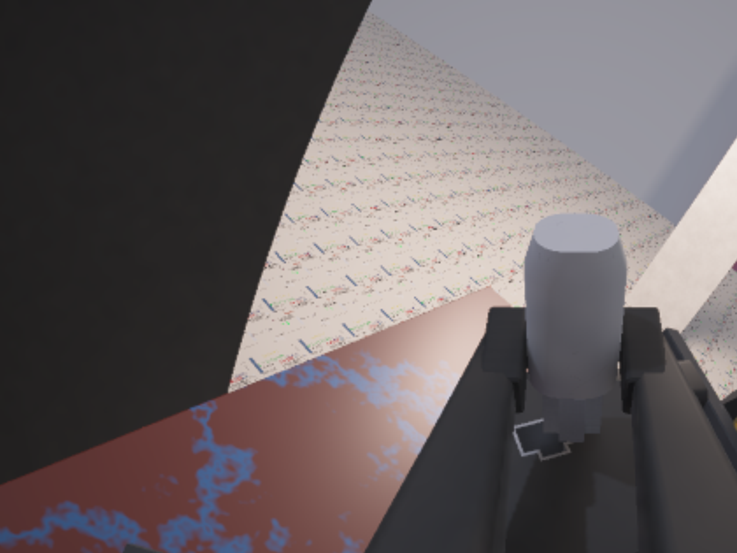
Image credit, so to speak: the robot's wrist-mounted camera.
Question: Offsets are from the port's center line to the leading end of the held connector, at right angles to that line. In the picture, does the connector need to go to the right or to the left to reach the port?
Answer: It needs to go to the left.
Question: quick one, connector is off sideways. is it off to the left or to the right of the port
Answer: to the right
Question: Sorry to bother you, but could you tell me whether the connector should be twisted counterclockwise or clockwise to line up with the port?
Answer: Counterclockwise
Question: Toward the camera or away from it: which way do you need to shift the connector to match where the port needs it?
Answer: Toward
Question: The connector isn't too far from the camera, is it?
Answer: Yes, it is.
